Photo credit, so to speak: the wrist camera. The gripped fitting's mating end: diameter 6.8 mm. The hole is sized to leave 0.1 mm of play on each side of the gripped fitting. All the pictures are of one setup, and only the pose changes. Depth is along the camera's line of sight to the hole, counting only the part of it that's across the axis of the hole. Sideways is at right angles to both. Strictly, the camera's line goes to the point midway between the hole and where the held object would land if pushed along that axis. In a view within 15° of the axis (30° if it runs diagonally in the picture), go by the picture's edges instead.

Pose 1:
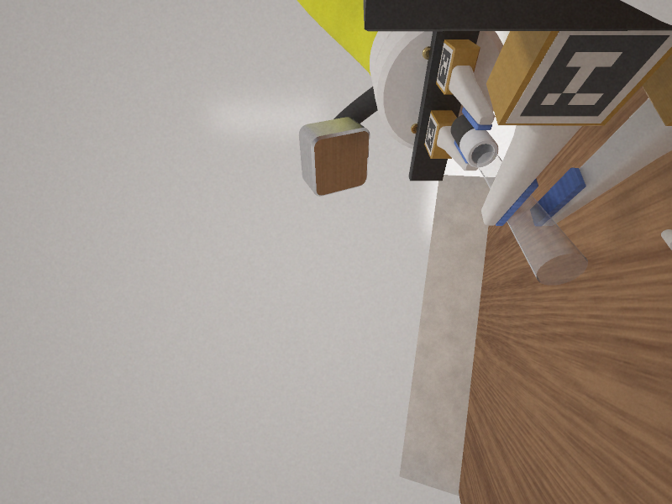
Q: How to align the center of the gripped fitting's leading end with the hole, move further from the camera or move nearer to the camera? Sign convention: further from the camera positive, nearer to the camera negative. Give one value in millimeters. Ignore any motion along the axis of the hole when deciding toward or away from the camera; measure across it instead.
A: 0.0

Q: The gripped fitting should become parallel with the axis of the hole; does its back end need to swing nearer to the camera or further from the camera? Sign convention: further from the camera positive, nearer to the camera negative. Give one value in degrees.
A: 0
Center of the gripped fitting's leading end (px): (487, 161)
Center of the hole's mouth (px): (482, 154)
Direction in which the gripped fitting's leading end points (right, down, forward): [0.02, -0.69, 0.72]

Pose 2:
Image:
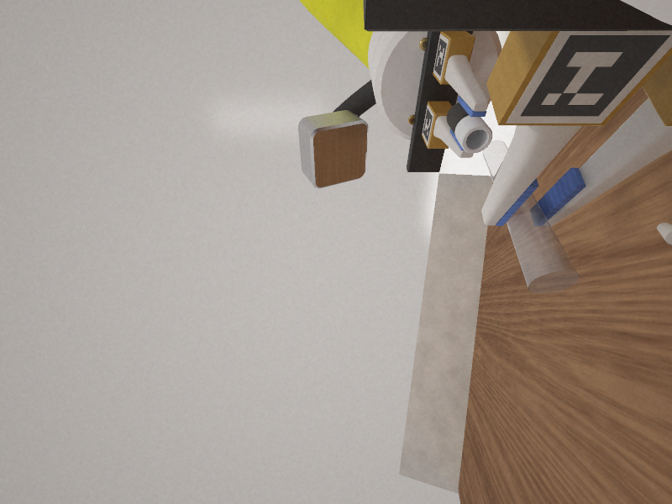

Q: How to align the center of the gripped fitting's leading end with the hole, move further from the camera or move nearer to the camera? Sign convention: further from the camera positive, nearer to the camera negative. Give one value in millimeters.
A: 0.9

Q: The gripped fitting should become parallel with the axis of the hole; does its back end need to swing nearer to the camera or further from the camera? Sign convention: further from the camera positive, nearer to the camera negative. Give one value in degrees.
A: -7
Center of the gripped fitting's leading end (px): (493, 149)
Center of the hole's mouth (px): (477, 140)
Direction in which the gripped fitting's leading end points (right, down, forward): [0.02, -0.81, 0.59]

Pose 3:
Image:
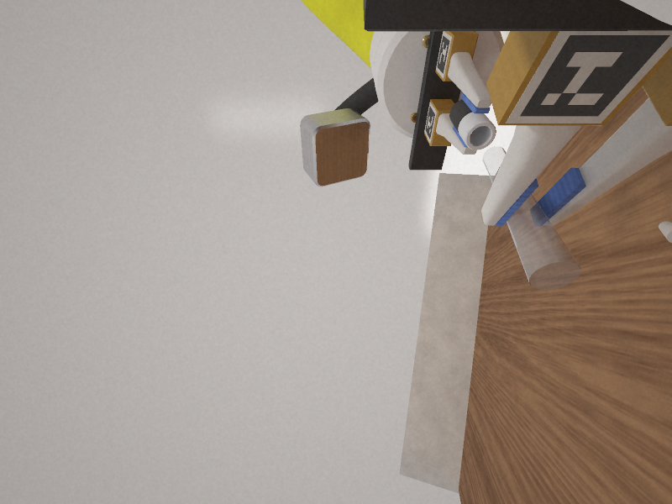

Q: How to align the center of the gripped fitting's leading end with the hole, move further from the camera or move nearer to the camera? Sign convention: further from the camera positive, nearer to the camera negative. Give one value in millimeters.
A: -1.2

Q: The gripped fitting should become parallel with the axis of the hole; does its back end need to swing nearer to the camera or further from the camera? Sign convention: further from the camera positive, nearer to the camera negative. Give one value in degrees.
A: -2
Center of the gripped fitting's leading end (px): (493, 155)
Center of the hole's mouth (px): (480, 136)
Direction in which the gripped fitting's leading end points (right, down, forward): [0.06, -0.74, 0.67]

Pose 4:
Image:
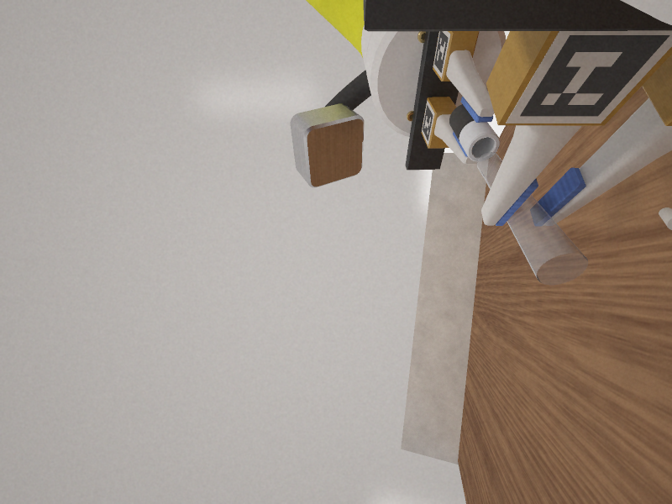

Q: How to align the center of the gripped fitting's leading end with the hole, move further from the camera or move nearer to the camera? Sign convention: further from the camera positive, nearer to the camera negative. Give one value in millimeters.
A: -3.5

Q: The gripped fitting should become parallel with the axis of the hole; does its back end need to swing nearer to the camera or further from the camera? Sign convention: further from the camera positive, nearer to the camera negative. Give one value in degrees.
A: 4
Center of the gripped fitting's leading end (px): (487, 161)
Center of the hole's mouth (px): (483, 148)
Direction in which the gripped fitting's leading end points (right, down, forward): [0.02, -0.69, 0.73]

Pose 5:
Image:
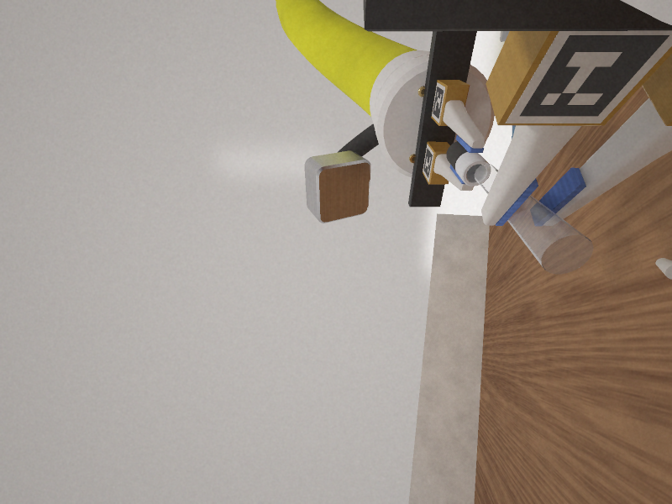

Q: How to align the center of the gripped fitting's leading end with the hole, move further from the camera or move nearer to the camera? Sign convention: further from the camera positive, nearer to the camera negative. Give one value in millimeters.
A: 4.0

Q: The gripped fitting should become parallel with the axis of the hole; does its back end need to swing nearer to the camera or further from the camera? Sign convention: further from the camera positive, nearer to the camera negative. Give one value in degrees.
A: 2
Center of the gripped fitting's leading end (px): (484, 173)
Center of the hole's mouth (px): (476, 173)
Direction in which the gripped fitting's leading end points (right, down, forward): [0.03, -0.56, 0.83]

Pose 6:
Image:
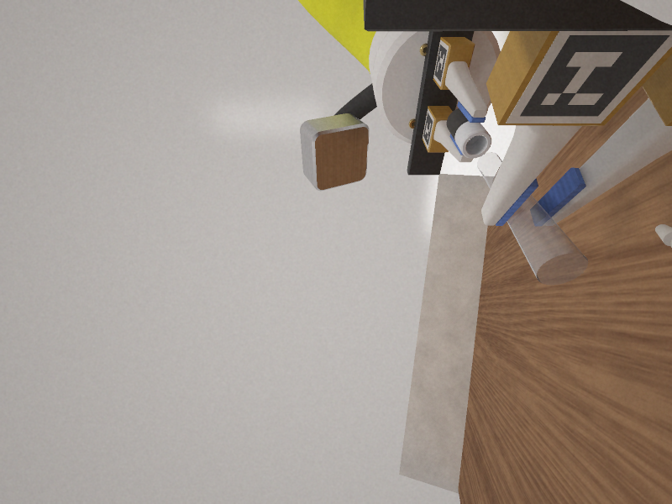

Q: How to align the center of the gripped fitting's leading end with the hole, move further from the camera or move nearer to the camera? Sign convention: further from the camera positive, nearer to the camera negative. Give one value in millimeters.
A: 0.0

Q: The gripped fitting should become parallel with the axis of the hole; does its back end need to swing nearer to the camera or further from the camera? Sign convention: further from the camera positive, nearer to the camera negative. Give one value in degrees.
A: 0
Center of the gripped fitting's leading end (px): (487, 161)
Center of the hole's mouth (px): (476, 145)
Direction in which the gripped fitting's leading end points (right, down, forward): [0.02, -0.69, 0.73]

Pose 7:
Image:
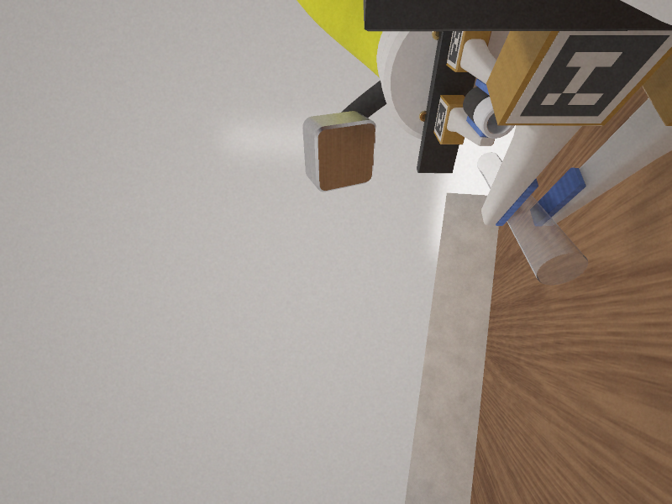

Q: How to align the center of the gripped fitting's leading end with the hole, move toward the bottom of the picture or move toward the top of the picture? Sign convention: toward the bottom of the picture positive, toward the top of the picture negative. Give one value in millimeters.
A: -12.0

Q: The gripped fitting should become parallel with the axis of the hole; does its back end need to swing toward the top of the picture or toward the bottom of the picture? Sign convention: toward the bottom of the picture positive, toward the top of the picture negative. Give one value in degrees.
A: -4
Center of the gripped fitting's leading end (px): (487, 161)
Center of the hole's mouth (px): (499, 122)
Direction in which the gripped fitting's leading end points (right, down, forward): [0.02, -0.69, 0.73]

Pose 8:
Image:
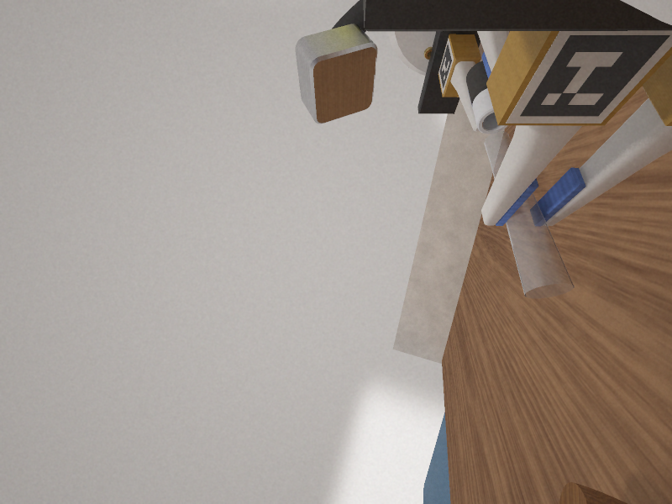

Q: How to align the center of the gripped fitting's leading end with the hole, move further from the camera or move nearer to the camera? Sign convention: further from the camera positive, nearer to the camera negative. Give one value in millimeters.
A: -0.7
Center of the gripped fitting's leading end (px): (496, 139)
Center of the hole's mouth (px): (495, 121)
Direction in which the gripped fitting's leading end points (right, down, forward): [-0.02, -0.89, 0.46]
